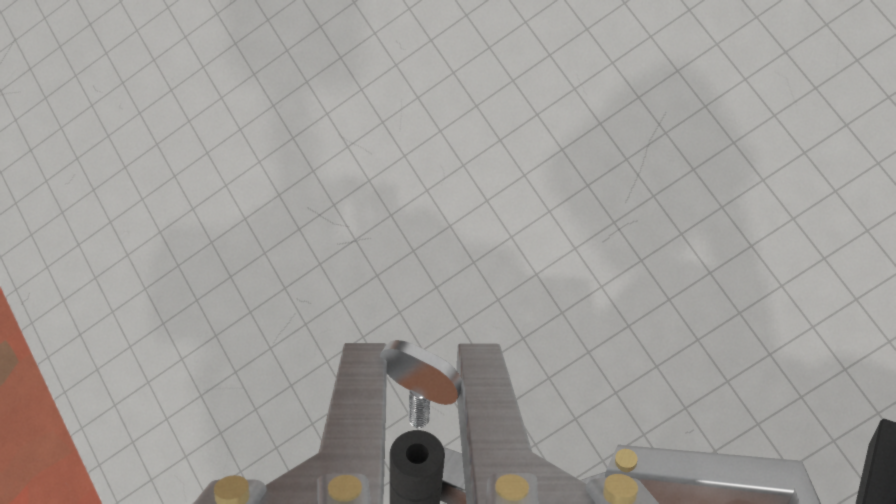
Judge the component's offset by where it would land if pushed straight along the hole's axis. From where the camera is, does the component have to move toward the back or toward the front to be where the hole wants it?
front
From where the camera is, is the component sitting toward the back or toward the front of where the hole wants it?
back
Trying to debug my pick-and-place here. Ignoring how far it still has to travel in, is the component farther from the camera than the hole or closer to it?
Farther
